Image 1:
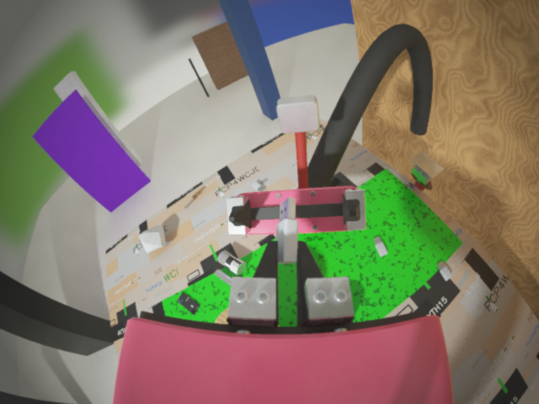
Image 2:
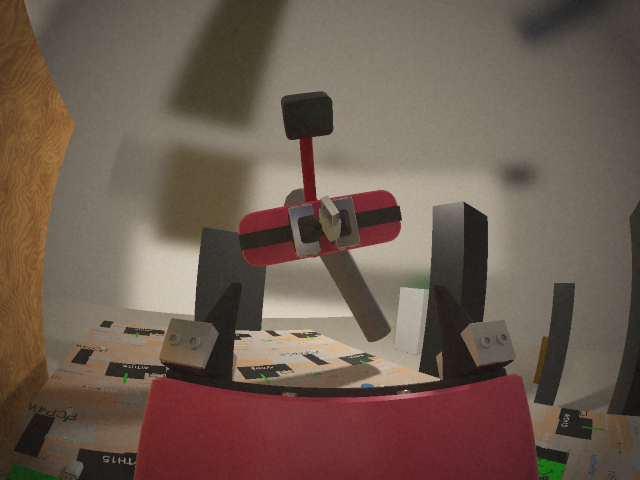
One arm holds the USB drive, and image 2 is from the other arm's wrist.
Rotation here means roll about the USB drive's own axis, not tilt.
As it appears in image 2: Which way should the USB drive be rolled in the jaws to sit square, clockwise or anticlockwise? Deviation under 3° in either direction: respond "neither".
clockwise

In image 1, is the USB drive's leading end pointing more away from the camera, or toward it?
away
